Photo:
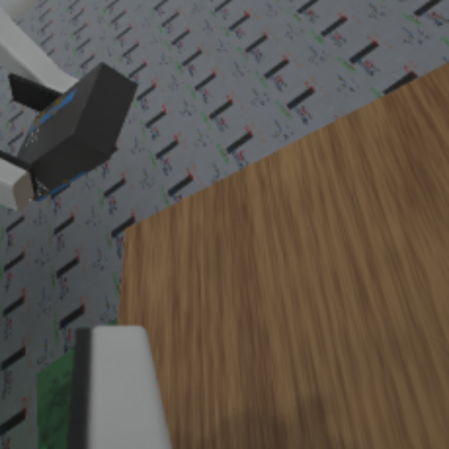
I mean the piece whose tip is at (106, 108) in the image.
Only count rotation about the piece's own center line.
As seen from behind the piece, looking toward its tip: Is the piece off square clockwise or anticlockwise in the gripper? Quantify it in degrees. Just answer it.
Clockwise, 20 deg
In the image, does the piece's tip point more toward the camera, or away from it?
Toward
